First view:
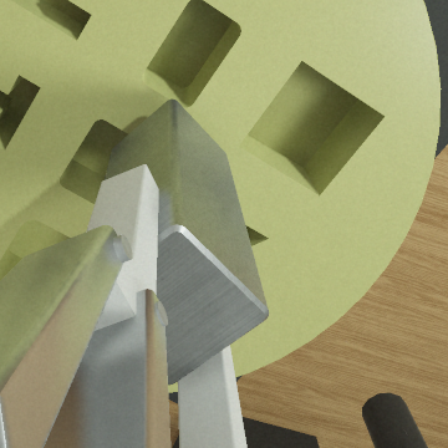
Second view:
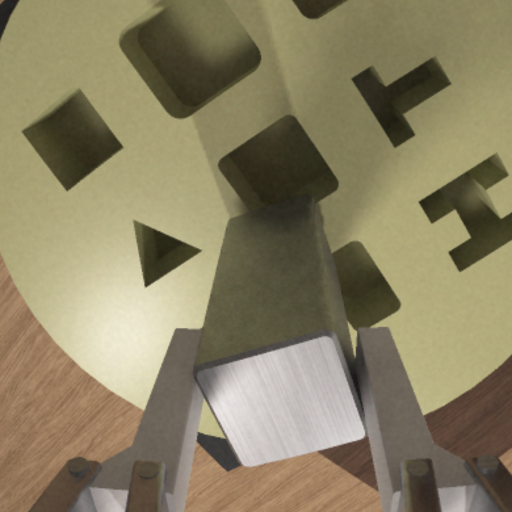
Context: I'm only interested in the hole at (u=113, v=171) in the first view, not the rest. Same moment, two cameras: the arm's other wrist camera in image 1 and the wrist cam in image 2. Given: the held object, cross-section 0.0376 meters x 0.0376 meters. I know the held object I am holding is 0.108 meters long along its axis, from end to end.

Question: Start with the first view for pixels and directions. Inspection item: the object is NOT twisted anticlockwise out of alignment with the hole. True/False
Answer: True
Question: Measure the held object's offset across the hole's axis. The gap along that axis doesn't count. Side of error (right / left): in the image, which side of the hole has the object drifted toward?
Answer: Right
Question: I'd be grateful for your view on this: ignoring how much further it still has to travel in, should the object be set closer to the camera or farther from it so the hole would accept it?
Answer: farther
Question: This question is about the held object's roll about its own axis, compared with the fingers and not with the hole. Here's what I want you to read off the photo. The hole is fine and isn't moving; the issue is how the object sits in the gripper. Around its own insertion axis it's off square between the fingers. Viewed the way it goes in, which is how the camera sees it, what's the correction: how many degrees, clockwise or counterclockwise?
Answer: 18.4 degrees clockwise
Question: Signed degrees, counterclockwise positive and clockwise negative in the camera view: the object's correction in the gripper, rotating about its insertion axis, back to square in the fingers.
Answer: -18.4°
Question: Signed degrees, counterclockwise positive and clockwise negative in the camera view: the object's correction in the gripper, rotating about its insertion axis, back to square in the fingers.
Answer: -18.4°
